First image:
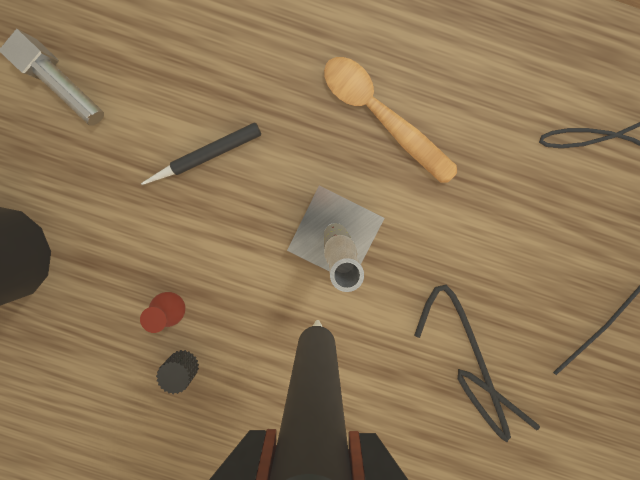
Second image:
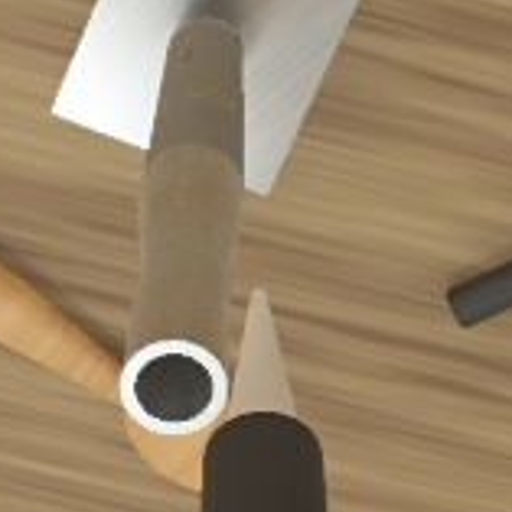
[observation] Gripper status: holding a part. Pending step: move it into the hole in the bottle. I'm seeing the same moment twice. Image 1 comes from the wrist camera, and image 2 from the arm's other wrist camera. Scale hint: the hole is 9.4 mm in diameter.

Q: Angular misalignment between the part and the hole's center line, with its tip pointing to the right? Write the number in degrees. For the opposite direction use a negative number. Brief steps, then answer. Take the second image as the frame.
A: Tip at (258, 294)
30 mm back along its center line: (263, 477)
If it were straight, that would be at (263, 451)
The difference has a component of 1.8 px to the right
At about 11.47 px/mm, that's 1.8 / 11.47 = 0.2 mm
Its rear end leans asin(0.2 / 30) = 0° that way
So: 0

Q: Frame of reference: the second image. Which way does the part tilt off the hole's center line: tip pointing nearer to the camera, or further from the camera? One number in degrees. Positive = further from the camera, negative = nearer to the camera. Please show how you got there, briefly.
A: If it were straight, the part would be seen about 27° from end-on
It's seen about 32° from end-on
Its rear end leans 32 - 27 = 5° further from the camera, so its tip points nearer to the camera
So: -5

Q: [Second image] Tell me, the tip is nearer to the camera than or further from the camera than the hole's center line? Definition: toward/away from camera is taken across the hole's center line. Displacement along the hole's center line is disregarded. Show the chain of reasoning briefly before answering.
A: The second image: tip at (258, 294), hole at (173, 388)
The first image: tip at (317, 321), hole at (347, 275)
Let g be the gap along the axis, d the offset away from the second image's camera, and s the offset to the right in the second image
s ≈ 9.1 mm
In the second image it looks -10.7 mm out along the axis: 0.51 g + 0.86 d - 0.05 s = -10.7
In the first image it looks 13.1 mm out along the axis: 0.21 g - 0.91 d - 0.36 s = 13.1
Solving: g = 7.4 mm, d = -16.3 mm
So: Nearer
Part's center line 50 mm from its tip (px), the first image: (315, 372)
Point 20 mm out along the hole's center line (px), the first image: (350, 288)
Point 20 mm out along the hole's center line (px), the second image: (164, 489)
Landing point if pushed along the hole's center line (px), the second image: (257, 265)
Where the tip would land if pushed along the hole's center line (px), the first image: (317, 315)

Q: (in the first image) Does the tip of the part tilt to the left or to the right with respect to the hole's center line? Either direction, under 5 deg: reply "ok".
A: ok
